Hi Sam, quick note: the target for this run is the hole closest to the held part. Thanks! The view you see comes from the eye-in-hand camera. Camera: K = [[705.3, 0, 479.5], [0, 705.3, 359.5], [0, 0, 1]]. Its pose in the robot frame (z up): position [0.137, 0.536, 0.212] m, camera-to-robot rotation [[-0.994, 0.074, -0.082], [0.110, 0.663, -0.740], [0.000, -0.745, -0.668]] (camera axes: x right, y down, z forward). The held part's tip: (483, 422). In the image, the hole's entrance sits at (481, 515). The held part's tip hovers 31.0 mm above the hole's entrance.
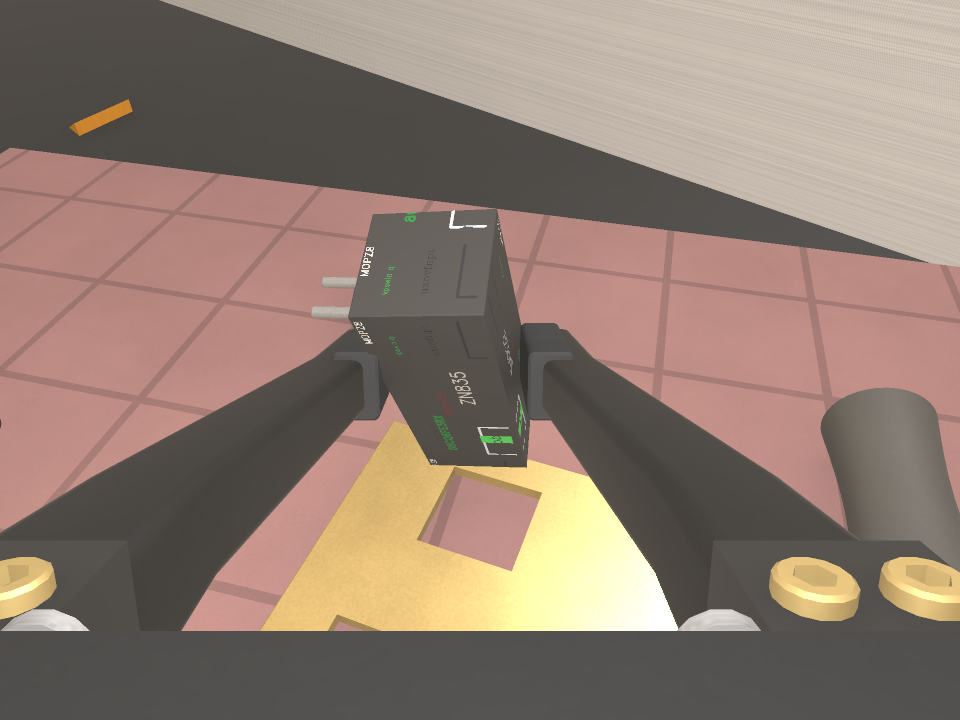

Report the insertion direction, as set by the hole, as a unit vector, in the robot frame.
[0.00, 0.00, -1.00]

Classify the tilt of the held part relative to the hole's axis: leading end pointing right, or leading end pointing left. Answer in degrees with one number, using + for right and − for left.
10

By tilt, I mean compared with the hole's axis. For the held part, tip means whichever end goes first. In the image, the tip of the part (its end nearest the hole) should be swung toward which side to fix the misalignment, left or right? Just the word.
left

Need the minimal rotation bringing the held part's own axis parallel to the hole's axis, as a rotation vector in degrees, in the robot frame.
[14, -11, 0]

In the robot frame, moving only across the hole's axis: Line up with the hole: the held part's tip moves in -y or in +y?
+y

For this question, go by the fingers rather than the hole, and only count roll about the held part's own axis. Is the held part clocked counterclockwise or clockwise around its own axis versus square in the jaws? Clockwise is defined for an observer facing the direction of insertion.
clockwise

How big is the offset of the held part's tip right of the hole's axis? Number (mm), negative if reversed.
0.4
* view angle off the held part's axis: 29°

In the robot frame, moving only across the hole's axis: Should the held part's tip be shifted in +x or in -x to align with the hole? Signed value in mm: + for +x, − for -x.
1.0
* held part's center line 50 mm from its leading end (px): (439, 301)

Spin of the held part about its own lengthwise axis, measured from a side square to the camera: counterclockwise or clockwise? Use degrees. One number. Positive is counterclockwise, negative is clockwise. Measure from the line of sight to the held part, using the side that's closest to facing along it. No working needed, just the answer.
-23

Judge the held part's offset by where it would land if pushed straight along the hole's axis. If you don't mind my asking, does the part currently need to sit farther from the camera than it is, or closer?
closer

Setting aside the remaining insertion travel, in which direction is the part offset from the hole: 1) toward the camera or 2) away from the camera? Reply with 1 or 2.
2
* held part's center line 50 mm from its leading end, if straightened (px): (483, 250)

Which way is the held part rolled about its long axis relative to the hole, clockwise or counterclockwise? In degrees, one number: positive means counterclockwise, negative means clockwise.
13

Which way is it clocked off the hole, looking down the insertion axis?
Counterclockwise
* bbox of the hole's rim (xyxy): [416, 466, 542, 571]

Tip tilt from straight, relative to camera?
16° away from the camera.

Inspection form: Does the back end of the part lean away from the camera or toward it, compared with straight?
The back end leans 16° toward the camera.
